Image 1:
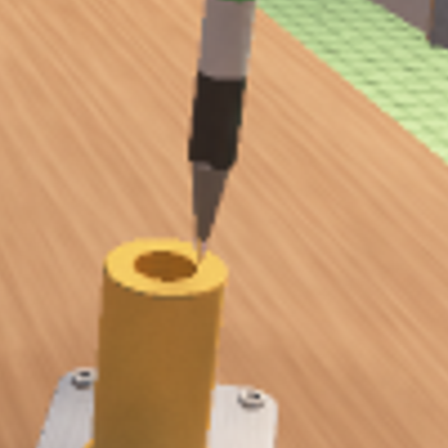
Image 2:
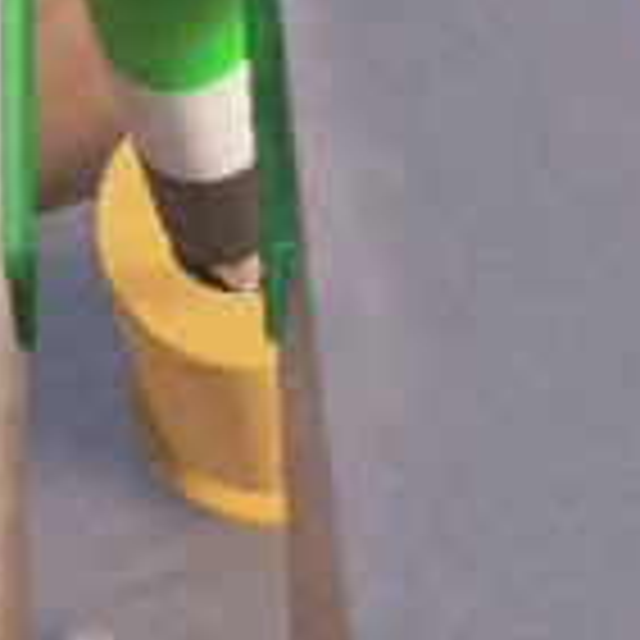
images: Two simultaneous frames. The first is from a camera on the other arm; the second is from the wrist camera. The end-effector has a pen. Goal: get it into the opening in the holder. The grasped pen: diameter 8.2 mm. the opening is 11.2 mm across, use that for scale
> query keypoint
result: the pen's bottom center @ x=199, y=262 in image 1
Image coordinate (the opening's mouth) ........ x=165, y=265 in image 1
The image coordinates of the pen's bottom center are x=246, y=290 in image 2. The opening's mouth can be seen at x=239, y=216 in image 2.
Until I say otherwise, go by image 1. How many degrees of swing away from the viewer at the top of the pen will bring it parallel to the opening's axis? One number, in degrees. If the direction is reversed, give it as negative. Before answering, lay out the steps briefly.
If it were straight, the pen would be seen about 62° from end-on
It's seen about 61° from end-on
Its top leans 62 - 61 = 1° toward the viewer, so its bottom points away from the viewer
Answer: 1
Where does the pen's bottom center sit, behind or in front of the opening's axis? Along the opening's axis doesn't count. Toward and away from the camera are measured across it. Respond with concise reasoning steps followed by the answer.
Image 1: bottom at x=199, y=262, opening at x=165, y=265
Image 2: bottom at x=246, y=290, opening at x=239, y=216
Let g be the gap along the axis, d the offset away from image 1's camera, and s the offset to the right in image 1
s ≈ 5.8 mm
In image 1 it looks 1.1 mm out along the axis: 0.88 g + 0.47 d - 0.01 s = 1.1
In image 2 it looks -0.4 mm across the axis (right is positive): 0.98 d + 0.21 s = -0.4
Solving: g = 2.2 mm, d = -1.7 mm
Answer: in front
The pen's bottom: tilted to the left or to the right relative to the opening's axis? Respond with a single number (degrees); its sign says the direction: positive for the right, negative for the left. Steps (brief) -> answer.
Bottom at x=199, y=262
30 mm back along its center line: x=218, y=102
If it were straight, that would be at x=215, y=100
The difference has a component of 3.2 px to the right
At about 6.13 px/mm, that's 3.2 / 6.13 = 0.5 mm
Its top leans asin(0.5 / 30) = 1° that way, so its bottom points to the left
Answer: -1
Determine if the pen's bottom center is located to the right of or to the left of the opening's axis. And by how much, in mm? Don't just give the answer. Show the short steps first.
Bottom at x=199, y=262, opening at x=165, y=265
Gap along the axis ≈ 2.2 mm
Pushed straight in, it lands at x=198, y=273
Its miss has a component of 33.5 px to the right
Scale that way ≈ 5.78 px/mm
Offset = 33.5 / 5.78 = 5.8 mm
Answer: 5.8 mm right
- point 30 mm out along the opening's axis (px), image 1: x=179, y=105
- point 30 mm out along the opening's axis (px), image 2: x=210, y=48
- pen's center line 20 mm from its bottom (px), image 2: x=223, y=199
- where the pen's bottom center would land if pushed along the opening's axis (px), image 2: x=248, y=299
